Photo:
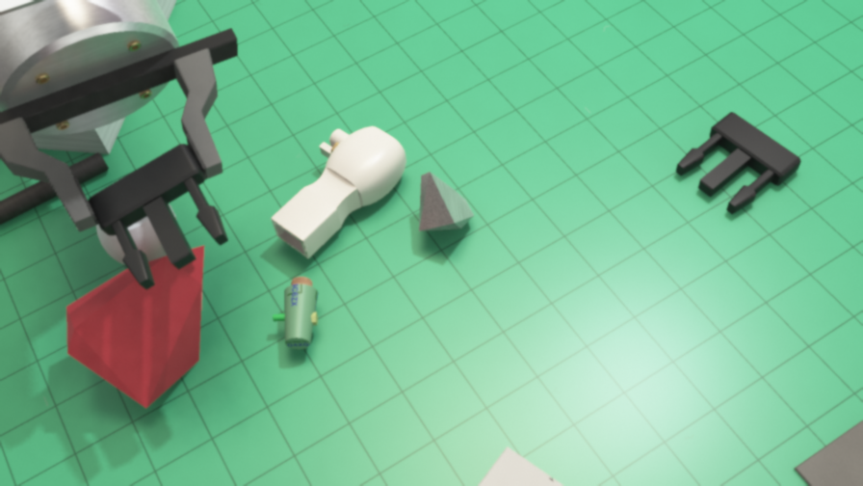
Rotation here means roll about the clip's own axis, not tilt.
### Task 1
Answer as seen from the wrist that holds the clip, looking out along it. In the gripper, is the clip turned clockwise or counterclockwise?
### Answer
clockwise
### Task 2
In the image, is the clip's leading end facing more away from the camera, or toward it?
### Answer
toward
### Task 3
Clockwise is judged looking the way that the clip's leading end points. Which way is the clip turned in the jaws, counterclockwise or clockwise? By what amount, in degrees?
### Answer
clockwise, 14.8°
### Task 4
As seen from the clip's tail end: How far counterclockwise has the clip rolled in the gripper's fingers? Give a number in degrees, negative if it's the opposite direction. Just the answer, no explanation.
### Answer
-14.8
